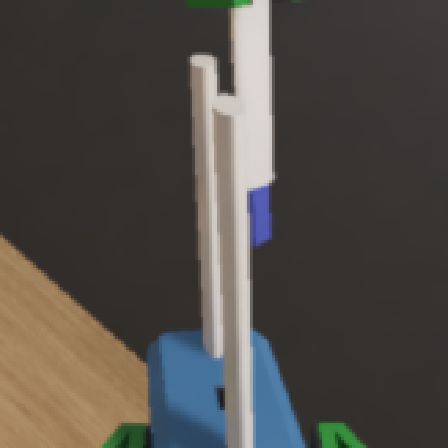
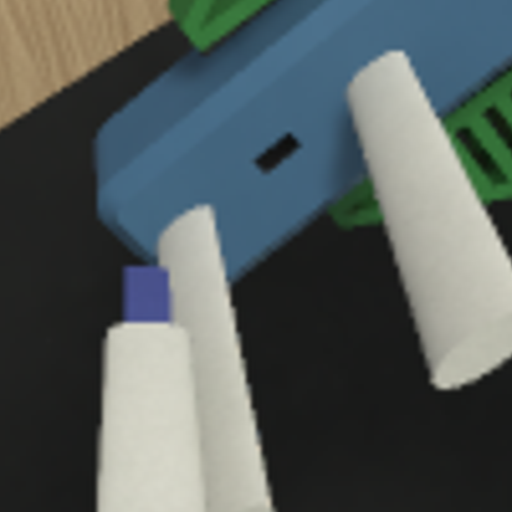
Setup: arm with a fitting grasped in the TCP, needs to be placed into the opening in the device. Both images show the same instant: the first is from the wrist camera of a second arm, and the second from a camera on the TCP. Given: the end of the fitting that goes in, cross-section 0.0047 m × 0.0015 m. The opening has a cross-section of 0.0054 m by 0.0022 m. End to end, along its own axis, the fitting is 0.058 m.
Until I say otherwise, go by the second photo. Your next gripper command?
Tilt the fitting's back end 2.5° right, pivoting on its leading end. Twist it 43.1° counterclockwise, as seen from its back end. Move the fitting 17 mm right and 1 mm to the near side. Then slide it straight in.

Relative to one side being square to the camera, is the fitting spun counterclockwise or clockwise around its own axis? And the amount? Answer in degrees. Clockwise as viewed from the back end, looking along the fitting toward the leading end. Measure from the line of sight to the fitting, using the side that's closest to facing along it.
Hard to tell from this view: somewhere between 21.0° clockwise and 13.0° counterclockwise. I'd look again from closer, or from another side.

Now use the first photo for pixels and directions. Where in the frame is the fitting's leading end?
(259, 241)

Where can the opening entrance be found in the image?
(225, 397)

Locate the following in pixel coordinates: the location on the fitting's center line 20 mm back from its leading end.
(254, 122)

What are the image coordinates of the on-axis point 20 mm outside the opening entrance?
(220, 269)

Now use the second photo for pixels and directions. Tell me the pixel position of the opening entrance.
(277, 153)

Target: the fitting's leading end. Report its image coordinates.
(147, 273)

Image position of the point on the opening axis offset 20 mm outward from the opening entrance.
(303, 254)

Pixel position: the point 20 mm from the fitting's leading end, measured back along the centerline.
(149, 407)

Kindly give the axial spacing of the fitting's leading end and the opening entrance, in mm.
18 mm

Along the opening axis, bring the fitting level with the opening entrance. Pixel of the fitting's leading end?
(139, 183)

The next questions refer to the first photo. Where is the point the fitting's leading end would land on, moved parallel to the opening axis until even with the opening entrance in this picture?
(262, 341)

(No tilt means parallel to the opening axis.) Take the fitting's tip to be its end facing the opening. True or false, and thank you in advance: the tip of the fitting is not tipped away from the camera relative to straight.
True

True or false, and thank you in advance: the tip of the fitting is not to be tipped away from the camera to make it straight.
False
